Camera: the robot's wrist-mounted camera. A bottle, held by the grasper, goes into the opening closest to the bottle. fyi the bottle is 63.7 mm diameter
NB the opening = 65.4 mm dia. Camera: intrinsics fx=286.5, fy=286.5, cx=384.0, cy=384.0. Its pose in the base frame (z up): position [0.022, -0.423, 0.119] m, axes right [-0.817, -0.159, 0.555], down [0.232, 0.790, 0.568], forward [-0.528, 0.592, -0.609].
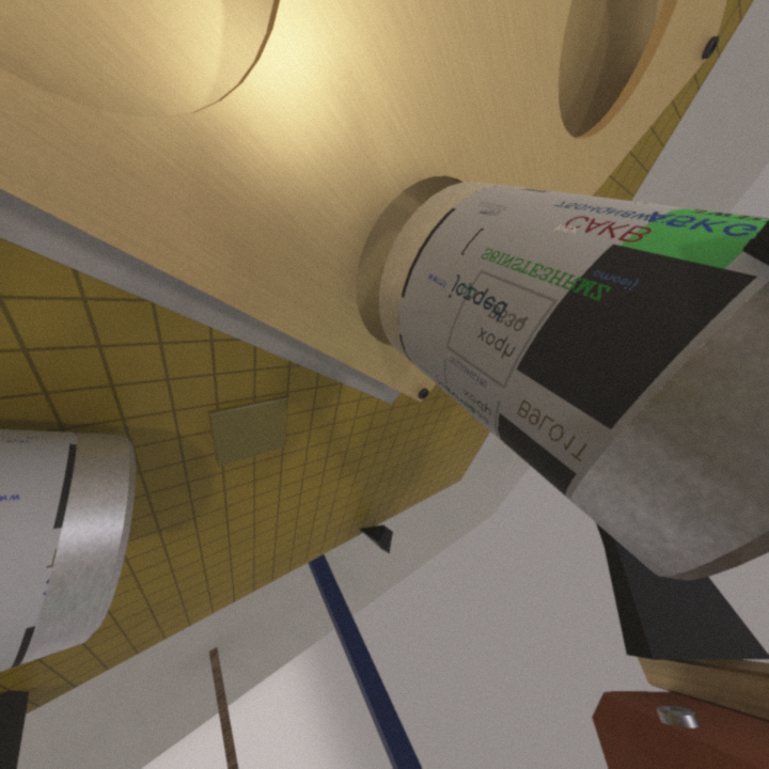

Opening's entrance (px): x=426, y=275
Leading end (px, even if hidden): x=448, y=282
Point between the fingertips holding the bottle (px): x=661, y=389
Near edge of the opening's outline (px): x=365, y=243
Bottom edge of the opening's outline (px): x=391, y=345
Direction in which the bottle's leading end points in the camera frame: [-0.52, -0.55, 0.65]
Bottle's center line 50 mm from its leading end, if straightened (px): x=572, y=346
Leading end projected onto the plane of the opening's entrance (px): x=429, y=273
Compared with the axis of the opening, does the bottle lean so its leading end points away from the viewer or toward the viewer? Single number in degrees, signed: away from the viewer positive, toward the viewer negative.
3
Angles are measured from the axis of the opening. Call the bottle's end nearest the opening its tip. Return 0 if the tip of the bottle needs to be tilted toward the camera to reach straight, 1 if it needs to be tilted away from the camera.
0
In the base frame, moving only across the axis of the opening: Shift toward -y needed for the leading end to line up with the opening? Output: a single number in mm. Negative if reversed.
-0.6
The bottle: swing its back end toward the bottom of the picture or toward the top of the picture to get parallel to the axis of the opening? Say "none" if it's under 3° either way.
none
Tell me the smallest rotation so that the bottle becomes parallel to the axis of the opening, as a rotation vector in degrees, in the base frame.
[-2, -3, 0]
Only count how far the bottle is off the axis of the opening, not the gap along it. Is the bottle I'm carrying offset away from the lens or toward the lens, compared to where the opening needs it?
It's offset away from the lens.
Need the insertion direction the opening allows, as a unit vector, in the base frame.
[0.00, 0.00, -1.00]
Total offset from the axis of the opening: 1.7 mm
